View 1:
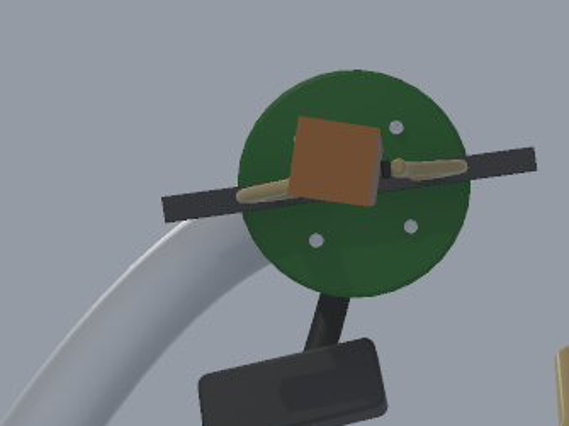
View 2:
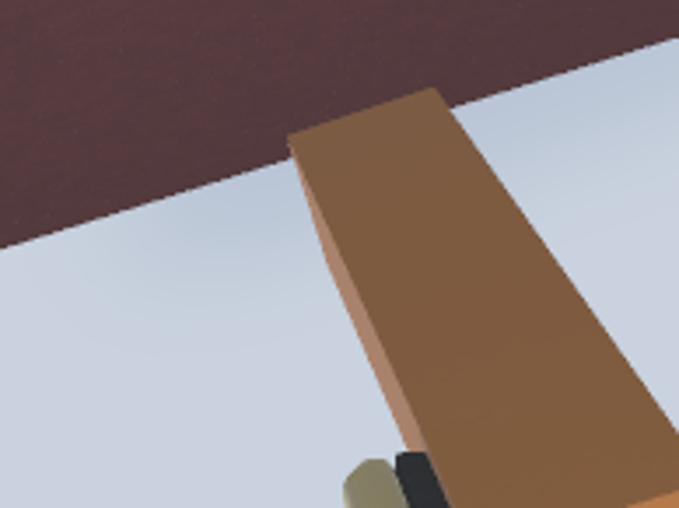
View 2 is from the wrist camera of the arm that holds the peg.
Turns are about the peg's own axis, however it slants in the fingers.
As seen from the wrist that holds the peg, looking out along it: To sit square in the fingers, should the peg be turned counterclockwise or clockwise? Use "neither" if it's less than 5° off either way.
clockwise
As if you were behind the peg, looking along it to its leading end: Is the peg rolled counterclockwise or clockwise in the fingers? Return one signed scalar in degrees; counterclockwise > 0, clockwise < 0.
16
